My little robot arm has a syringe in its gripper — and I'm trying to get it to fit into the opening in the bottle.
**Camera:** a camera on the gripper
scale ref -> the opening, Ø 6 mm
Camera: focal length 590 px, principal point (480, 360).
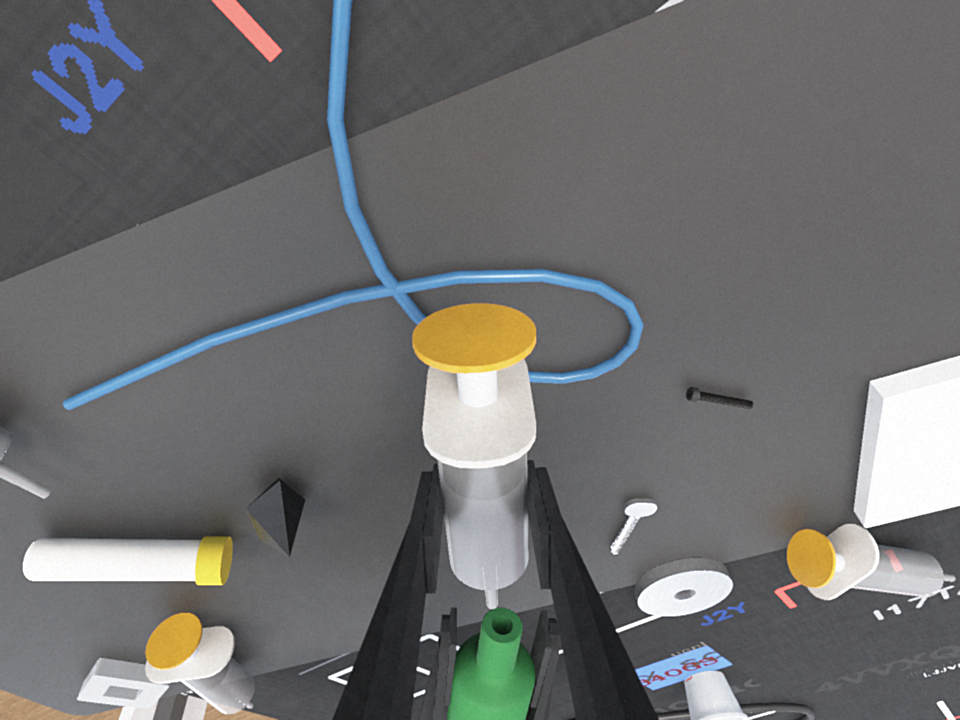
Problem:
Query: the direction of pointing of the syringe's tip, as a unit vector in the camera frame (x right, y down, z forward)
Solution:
[0.05, 0.84, 0.54]

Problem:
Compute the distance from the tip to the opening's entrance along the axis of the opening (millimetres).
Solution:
9.7

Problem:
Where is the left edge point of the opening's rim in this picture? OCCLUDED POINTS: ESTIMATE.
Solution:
(491, 622)

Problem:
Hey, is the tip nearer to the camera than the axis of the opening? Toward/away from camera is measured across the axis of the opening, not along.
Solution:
yes

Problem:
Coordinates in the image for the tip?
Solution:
(492, 604)

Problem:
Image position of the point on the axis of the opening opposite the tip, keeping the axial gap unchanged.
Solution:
(506, 604)

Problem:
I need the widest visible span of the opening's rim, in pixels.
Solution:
22

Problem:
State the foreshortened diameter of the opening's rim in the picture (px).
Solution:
19

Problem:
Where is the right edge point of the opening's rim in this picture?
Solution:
(512, 627)

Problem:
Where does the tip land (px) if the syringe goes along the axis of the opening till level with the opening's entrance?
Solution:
(488, 624)

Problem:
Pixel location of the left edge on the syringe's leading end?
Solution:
(486, 603)

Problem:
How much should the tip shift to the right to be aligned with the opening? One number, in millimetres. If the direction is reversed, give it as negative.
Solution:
3.7

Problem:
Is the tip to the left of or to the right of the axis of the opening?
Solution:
left

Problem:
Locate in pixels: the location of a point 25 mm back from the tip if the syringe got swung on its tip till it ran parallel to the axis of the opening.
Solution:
(502, 542)

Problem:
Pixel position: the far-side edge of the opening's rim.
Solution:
(503, 615)

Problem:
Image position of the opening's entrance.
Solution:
(502, 625)

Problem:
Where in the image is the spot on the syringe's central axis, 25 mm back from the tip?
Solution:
(488, 542)
